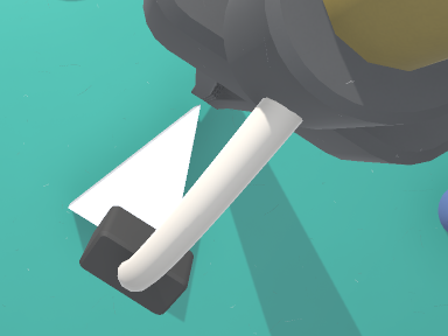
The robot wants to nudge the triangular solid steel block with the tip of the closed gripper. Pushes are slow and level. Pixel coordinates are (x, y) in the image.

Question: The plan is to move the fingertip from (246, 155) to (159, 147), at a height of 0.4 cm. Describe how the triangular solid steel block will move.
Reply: It slides, and turns counterclockwise by about 30° (seen from above).
